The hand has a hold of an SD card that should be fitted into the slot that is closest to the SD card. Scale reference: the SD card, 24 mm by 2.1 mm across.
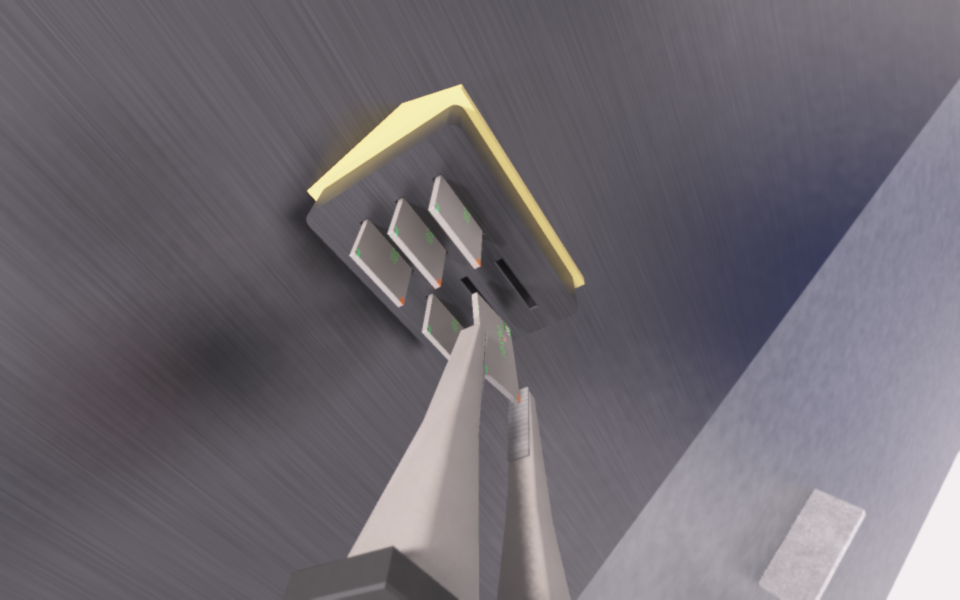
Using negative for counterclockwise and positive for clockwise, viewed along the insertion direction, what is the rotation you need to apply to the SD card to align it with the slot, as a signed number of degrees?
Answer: -2°
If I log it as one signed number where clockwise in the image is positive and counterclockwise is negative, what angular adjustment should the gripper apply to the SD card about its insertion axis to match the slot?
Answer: -2°
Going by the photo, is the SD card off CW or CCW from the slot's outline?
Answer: It's off 2° CW.
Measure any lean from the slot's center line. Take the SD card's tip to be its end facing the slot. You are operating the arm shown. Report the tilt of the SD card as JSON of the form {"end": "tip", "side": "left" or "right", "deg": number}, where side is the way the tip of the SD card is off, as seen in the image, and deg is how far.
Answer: {"end": "tip", "side": "left", "deg": 6}
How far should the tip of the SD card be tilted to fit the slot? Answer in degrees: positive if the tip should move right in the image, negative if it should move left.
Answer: +6°
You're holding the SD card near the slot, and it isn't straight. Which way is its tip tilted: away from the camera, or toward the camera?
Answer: toward
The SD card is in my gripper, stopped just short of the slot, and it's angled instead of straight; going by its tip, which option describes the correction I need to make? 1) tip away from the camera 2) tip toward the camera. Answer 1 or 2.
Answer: 1
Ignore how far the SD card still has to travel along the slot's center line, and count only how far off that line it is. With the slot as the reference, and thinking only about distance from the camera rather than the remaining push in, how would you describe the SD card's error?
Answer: Closer to the camera than the target
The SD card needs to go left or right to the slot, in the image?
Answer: Left
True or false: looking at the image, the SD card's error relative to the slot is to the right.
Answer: True
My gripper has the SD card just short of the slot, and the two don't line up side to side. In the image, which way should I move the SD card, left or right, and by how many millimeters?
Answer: Left, 3.7 mm
